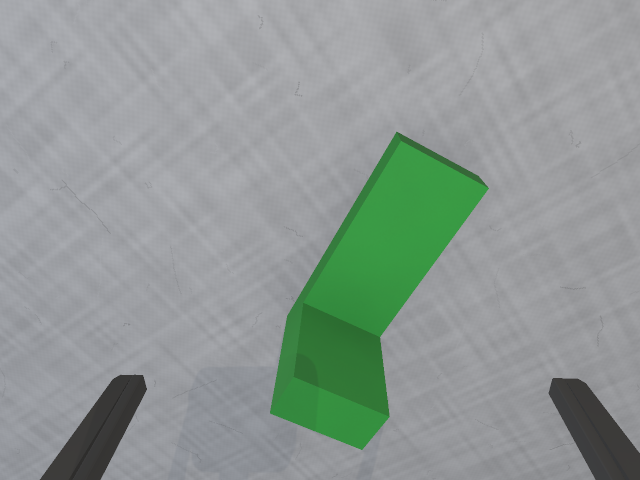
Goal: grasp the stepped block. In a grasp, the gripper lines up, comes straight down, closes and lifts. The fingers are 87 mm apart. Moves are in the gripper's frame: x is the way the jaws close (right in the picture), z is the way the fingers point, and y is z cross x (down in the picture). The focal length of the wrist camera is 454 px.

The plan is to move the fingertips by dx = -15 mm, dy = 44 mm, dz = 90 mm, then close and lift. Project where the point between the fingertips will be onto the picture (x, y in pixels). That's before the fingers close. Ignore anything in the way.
(307, 310)

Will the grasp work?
No

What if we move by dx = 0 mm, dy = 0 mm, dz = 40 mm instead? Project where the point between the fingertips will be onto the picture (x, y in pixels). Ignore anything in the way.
(342, 284)

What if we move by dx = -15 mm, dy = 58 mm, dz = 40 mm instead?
(302, 423)

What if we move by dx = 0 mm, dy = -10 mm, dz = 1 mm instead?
(343, 341)

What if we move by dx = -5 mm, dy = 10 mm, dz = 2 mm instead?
(323, 406)
